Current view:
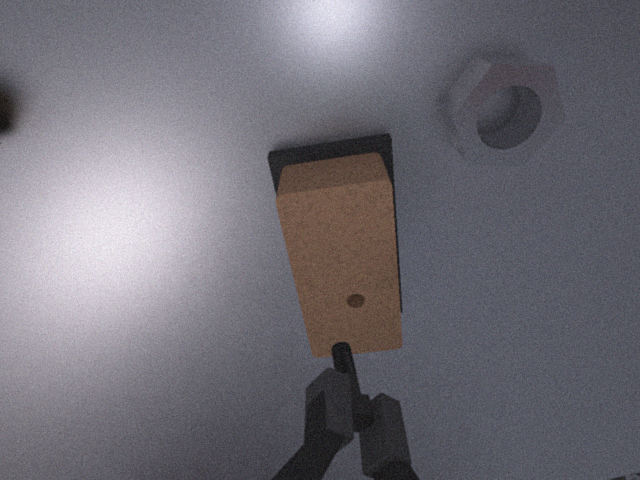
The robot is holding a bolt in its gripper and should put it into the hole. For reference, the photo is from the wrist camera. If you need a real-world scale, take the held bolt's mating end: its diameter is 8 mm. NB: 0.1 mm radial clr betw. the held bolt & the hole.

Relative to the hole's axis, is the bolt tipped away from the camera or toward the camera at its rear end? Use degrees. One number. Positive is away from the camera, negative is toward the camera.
4
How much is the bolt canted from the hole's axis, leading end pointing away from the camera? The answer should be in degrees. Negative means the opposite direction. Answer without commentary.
-4
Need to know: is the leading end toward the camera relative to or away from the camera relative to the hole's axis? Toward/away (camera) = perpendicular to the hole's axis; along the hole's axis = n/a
Away
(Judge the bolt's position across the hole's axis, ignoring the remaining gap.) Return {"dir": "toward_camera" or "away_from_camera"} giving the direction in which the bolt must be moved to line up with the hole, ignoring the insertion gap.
{"dir": "toward_camera"}
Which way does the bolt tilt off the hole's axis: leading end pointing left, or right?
Left
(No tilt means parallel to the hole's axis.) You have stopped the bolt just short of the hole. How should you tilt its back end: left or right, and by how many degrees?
Left, 6°
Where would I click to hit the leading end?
(340, 347)
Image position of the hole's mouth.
(355, 301)
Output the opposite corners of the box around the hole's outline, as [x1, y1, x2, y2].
[346, 293, 364, 308]
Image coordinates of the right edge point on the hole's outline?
(364, 300)
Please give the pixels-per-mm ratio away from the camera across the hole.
1.7
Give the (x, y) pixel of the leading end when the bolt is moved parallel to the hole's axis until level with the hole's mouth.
(338, 304)
